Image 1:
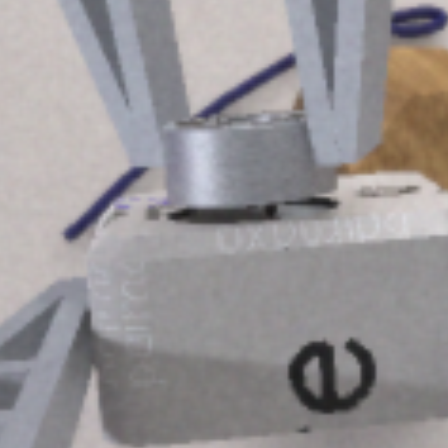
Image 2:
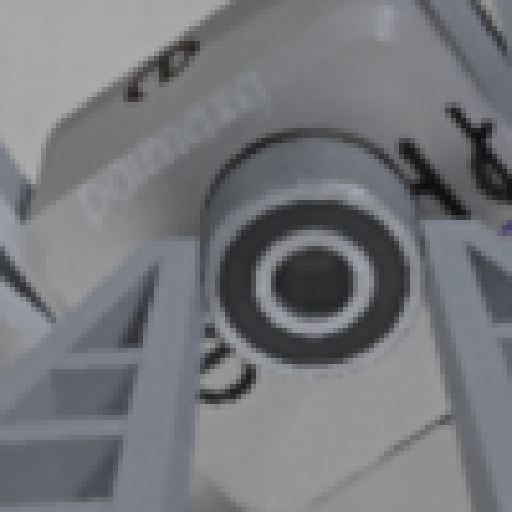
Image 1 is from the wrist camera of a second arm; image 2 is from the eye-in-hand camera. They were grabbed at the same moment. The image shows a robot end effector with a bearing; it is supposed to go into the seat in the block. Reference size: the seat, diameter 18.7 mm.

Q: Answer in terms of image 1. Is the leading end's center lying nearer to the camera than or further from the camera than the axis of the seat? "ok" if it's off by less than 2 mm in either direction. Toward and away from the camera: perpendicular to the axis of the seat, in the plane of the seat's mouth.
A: ok
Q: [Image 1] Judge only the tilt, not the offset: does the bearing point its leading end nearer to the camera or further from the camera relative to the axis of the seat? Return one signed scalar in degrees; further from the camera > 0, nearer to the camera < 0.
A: 0.0
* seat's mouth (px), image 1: (253, 209)
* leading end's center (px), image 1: (252, 194)
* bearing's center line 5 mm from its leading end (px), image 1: (248, 147)
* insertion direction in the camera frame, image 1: [0.08, 0.99, 0.10]
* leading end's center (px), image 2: (311, 235)
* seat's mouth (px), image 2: (310, 226)
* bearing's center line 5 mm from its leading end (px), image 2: (312, 264)
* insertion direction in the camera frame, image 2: [-0.05, -0.37, 0.93]
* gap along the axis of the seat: 2 mm
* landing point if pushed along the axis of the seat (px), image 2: (310, 226)
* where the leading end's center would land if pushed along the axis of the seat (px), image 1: (253, 209)
